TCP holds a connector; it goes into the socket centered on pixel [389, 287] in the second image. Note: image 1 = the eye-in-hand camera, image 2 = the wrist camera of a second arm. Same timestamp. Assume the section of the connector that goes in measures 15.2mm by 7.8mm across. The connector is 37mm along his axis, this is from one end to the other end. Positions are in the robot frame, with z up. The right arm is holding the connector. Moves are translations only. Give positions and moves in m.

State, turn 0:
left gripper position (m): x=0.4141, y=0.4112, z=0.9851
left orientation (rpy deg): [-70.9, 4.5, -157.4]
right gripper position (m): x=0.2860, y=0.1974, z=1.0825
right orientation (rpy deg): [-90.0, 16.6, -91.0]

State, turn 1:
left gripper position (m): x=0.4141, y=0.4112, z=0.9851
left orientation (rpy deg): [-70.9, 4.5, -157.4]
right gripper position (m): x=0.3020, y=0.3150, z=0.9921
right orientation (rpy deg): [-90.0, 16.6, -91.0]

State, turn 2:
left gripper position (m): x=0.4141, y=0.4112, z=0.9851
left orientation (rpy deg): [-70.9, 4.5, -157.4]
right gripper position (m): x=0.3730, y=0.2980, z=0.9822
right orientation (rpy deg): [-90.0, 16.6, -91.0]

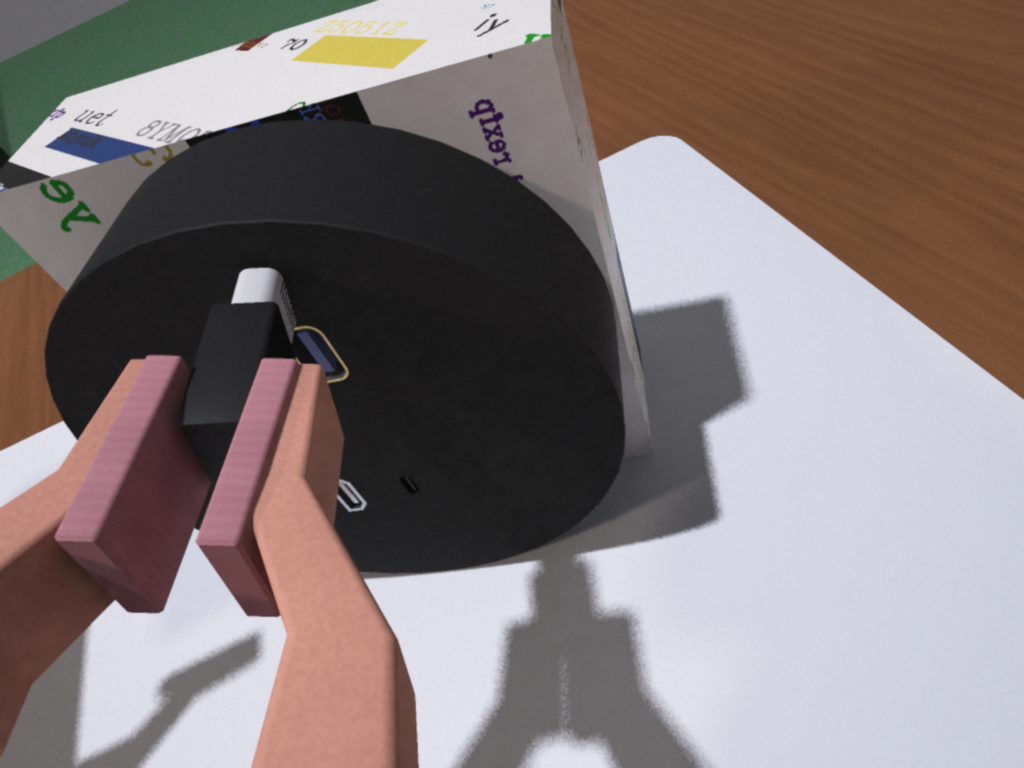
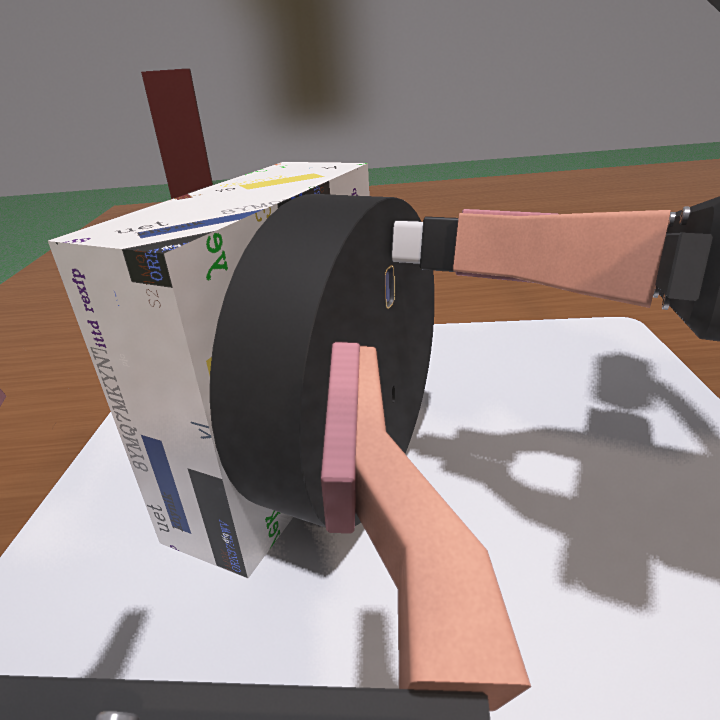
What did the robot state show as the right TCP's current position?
x=0.3730, y=0.2980, z=0.9822
